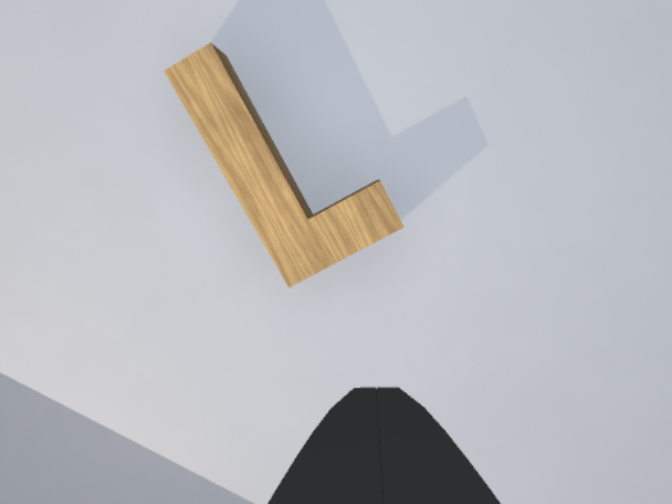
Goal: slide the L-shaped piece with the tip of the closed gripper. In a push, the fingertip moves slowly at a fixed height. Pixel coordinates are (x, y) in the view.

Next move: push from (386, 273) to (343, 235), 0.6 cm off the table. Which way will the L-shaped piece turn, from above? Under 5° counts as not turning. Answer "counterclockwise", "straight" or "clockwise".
straight
